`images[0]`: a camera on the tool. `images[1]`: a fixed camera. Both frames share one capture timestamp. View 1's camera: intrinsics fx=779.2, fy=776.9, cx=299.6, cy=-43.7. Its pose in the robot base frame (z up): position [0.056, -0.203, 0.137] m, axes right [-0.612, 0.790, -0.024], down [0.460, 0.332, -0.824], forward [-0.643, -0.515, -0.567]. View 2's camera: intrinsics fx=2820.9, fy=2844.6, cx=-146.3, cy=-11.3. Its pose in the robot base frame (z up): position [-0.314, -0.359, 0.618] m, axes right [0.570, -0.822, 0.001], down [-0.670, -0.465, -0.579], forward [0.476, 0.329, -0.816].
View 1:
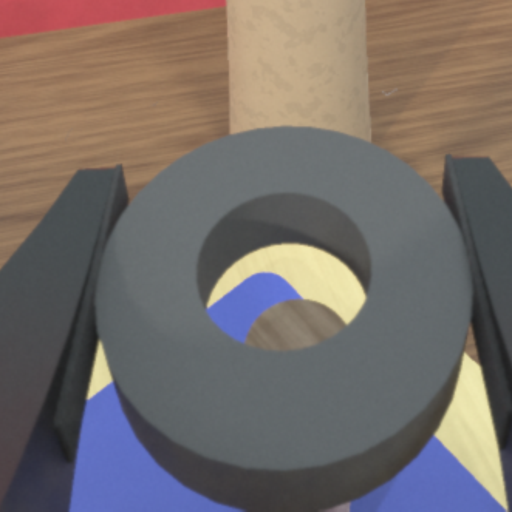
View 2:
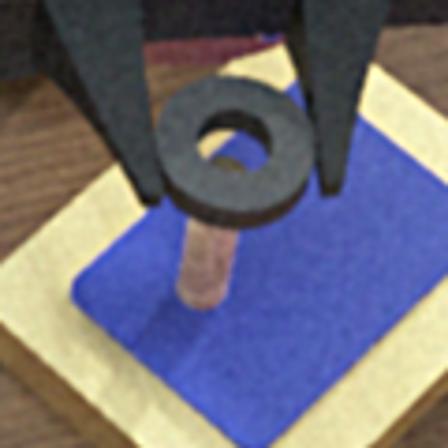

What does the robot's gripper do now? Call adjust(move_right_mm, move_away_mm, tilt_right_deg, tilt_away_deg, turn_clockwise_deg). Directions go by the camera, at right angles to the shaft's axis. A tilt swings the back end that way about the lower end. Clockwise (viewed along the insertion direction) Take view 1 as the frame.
adjust(1.1, -0.2, 0, 0, 0)
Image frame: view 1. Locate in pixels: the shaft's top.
[298, 350]
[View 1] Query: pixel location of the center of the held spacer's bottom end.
[287, 315]
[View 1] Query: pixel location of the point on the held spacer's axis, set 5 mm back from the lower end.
[285, 289]
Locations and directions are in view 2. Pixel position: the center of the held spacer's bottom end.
[231, 162]
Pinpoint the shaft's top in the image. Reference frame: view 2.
[223, 177]
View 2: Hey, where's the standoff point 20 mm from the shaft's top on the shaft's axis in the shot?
[232, 131]
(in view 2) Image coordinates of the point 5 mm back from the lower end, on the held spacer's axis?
[233, 151]
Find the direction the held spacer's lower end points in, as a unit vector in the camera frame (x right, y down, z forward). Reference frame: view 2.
[0.00, 0.58, 0.81]
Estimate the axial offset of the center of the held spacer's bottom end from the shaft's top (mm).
6.6 mm
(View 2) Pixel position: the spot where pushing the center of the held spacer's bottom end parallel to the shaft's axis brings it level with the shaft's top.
[228, 177]
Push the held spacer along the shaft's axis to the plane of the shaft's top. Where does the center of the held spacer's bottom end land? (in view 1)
[289, 349]
